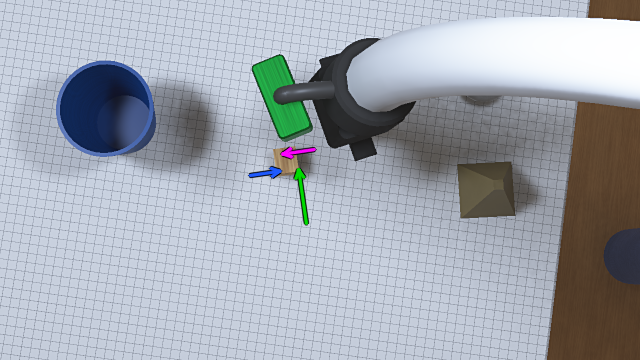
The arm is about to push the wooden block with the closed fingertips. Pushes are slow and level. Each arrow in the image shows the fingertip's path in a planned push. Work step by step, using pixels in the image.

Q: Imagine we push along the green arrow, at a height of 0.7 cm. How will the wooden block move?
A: Center of mass: (286, 161)
Path: (306, 223) to (298, 169)
Looking along the push, its line passes 1.1 cm right of the center of mass.
Pushing on the right turns it counterclockwise.
Answer: It slides, and turns counterclockwise by about 30° (seen from above).
